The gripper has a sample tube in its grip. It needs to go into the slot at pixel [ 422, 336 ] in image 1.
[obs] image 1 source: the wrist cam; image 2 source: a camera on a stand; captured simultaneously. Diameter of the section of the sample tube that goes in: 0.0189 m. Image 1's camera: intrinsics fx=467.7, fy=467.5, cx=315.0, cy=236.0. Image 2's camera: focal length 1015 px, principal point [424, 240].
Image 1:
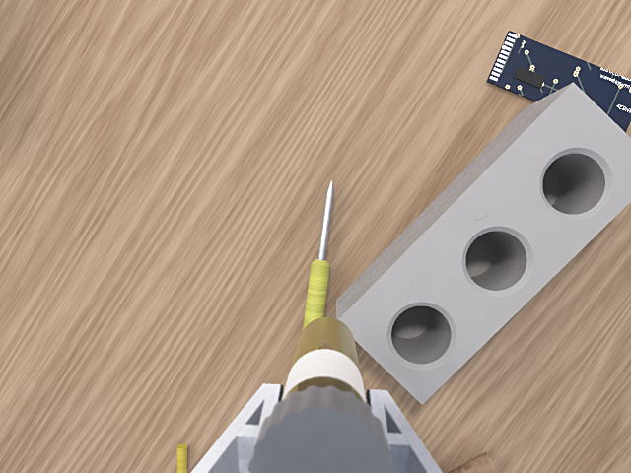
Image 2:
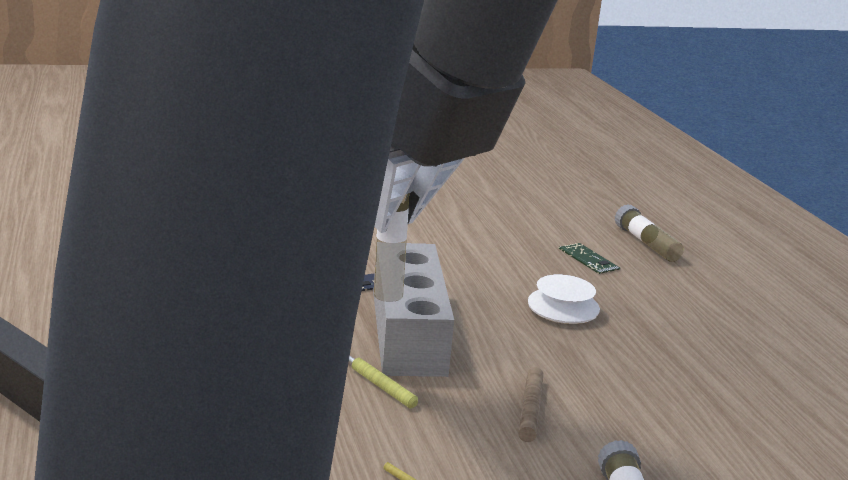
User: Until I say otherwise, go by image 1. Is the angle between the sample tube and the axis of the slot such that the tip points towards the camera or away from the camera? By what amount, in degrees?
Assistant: Away, 2°

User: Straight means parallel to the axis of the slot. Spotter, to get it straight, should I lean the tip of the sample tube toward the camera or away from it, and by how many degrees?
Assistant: Toward the camera, 2°

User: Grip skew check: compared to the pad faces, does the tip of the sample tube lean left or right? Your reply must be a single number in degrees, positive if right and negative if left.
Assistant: 0

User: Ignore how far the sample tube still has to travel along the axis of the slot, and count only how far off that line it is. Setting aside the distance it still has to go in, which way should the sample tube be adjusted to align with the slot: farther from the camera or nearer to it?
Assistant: Farther

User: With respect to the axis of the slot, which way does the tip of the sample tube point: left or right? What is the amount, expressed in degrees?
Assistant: Left, 1°
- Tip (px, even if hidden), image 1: [326, 344]
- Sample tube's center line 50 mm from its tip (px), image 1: [324, 400]
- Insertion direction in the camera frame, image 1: [0.05, -0.06, 1.00]
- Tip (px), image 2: [388, 296]
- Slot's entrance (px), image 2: [423, 305]
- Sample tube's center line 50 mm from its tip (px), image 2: [392, 223]
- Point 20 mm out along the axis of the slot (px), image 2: [426, 279]
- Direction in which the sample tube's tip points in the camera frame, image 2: [-0.06, 0.92, 0.37]
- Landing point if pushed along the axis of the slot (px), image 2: [386, 321]
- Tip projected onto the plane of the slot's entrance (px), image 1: [327, 330]

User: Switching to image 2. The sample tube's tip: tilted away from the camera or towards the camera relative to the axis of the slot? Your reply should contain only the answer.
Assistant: Towards

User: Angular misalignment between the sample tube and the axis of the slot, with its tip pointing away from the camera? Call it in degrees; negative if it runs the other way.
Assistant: -2

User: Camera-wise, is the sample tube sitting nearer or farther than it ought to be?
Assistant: nearer
